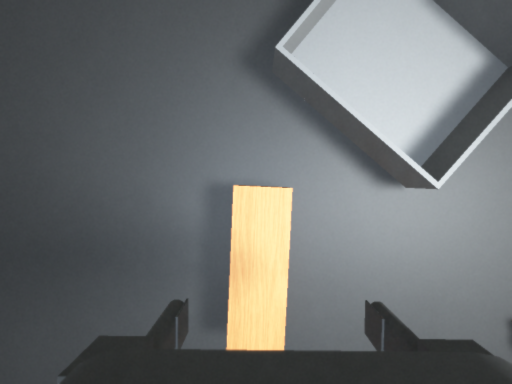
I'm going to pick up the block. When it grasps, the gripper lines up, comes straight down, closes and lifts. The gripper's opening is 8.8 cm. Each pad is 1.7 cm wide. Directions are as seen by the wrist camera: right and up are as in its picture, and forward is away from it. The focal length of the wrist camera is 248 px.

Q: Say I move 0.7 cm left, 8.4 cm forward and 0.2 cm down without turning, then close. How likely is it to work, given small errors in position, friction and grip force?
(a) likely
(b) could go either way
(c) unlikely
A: b

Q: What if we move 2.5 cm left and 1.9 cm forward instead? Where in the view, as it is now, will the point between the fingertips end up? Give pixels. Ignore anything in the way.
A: [231, 298]

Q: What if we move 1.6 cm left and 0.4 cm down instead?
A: [243, 324]

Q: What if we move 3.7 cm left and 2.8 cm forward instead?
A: [211, 293]

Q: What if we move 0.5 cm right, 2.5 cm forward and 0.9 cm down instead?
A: [282, 310]

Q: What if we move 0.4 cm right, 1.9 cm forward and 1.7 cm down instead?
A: [280, 328]

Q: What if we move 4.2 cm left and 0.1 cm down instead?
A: [193, 317]

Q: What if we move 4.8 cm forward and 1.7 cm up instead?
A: [270, 256]
